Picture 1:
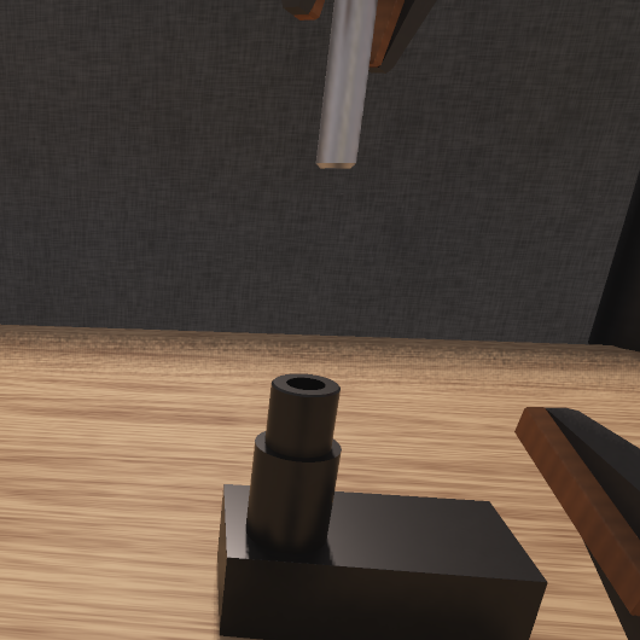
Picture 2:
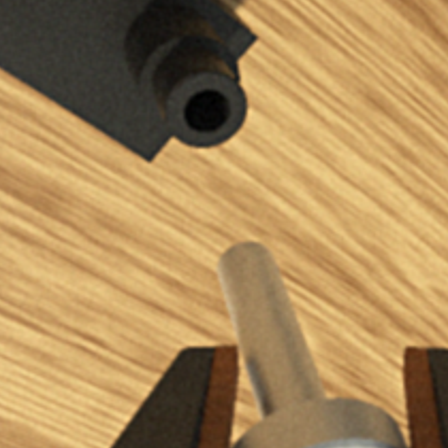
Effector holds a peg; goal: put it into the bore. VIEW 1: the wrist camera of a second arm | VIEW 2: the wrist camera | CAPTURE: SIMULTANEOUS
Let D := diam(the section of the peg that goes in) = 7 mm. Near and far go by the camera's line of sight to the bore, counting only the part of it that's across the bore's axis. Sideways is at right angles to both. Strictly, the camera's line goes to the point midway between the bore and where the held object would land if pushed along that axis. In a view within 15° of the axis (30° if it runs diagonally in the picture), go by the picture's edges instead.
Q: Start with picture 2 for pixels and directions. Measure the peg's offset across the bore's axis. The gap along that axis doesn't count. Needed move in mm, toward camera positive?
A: 1.3 mm

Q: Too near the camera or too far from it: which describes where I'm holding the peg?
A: Too far from it.

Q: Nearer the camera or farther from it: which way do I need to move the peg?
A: Nearer the camera.

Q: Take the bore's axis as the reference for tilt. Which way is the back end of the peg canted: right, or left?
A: It's canted left.

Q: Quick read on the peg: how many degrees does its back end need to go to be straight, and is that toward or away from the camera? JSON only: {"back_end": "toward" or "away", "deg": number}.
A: {"back_end": "toward", "deg": 2}

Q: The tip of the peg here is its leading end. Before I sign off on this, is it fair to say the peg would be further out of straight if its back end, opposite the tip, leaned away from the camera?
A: Yes

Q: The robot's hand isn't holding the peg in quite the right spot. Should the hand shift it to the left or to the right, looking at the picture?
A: It should shift it to the right.

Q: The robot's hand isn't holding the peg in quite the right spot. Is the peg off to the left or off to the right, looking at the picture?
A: It's off to the left.

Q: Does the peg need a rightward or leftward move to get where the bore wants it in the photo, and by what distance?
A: Rightward, 5.1 mm
